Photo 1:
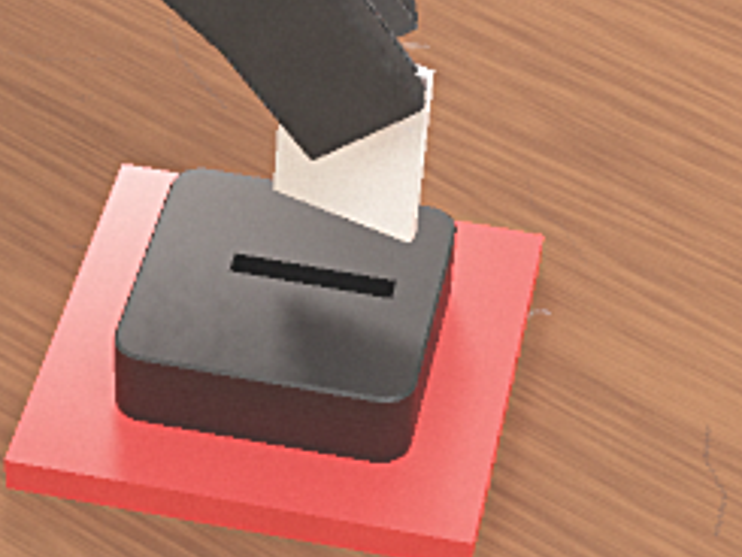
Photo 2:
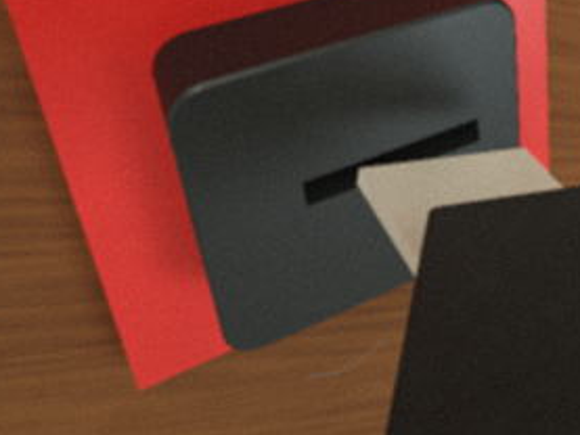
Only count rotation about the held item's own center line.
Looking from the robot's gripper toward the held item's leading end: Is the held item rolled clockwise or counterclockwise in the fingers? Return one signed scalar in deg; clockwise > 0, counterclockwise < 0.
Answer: +31

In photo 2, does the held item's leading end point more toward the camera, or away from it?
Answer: Away

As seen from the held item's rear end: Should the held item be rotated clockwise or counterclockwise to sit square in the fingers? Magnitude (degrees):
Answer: Counterclockwise, 31°

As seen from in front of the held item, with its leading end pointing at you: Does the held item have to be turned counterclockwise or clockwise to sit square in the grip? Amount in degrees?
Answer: Clockwise, 31°
